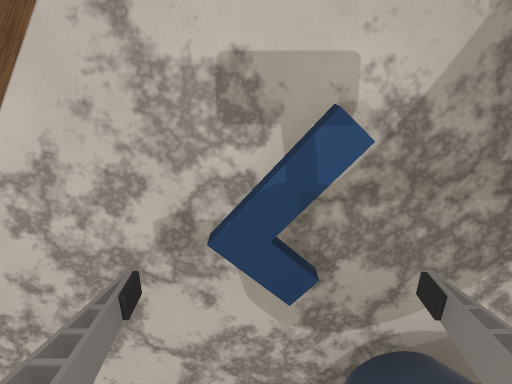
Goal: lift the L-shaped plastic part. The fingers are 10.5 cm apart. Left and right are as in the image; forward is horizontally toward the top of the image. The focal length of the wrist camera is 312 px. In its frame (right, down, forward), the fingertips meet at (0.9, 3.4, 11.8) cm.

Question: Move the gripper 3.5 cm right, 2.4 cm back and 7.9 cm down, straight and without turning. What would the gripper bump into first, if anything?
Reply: The L-shaped plastic part

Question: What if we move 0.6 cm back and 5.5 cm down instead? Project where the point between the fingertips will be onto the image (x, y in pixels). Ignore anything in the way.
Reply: (271, 228)
